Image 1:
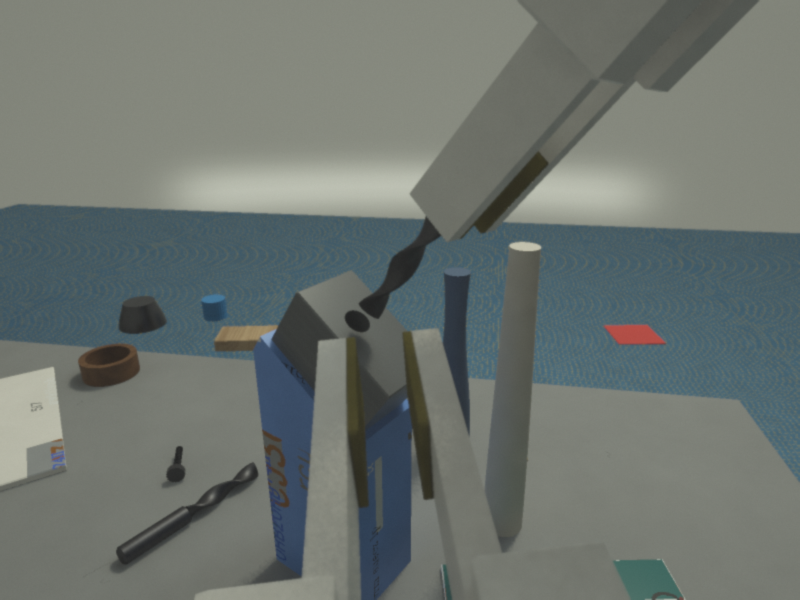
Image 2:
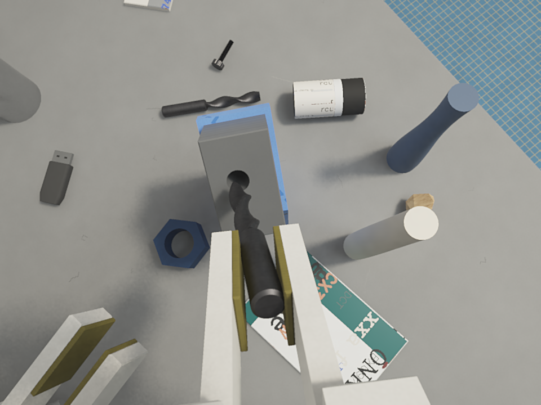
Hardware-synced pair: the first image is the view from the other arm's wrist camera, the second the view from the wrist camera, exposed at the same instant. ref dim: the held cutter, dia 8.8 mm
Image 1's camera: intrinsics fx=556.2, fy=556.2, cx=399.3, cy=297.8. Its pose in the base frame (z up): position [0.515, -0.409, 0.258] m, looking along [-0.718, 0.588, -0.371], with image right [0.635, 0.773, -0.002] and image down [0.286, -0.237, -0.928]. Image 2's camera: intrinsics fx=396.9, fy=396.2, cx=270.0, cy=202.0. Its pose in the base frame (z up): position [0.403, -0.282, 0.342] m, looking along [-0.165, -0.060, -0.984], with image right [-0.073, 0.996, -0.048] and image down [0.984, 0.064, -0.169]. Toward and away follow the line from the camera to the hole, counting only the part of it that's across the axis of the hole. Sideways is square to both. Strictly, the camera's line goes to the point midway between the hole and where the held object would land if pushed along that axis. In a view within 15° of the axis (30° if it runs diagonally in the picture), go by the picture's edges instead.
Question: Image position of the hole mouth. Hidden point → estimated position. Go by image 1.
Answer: (357, 321)
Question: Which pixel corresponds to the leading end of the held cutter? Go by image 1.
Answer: (368, 310)
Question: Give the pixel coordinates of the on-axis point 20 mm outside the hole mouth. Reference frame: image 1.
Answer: (382, 284)
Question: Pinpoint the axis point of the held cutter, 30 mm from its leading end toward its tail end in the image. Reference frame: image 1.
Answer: (416, 248)
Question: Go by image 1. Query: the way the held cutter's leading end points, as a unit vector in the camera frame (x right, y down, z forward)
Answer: [-0.53, 0.66, 0.53]
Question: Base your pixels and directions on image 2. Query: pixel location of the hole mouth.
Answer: (238, 180)
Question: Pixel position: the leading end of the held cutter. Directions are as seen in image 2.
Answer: (238, 190)
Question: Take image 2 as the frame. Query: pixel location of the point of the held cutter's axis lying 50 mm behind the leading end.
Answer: (254, 252)
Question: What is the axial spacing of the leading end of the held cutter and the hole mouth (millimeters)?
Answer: 7 mm
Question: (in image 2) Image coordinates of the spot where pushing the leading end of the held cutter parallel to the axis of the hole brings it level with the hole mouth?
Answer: (238, 183)
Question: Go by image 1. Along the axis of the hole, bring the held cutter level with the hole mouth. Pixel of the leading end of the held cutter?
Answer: (359, 324)
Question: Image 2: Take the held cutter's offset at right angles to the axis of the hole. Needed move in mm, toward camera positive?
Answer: 1 mm
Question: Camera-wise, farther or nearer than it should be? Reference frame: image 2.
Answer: Farther
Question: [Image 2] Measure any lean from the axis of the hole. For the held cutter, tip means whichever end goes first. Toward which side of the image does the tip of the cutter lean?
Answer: Left
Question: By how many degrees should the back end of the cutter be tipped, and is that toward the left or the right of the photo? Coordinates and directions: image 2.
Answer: 6°, toward the left.
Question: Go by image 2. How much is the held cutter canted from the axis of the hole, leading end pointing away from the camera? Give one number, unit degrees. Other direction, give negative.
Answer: 1
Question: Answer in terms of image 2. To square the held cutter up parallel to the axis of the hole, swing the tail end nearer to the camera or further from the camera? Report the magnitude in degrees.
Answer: further, 1°
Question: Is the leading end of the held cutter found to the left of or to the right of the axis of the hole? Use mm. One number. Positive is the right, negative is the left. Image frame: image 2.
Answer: 0
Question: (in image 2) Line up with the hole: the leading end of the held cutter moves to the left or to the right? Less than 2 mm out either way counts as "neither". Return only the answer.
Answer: neither
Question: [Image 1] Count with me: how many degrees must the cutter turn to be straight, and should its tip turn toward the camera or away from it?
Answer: 6 degrees, away from the camera.
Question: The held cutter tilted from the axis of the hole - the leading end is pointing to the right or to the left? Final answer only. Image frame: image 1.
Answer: left
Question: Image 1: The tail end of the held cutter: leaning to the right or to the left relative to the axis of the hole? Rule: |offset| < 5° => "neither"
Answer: neither
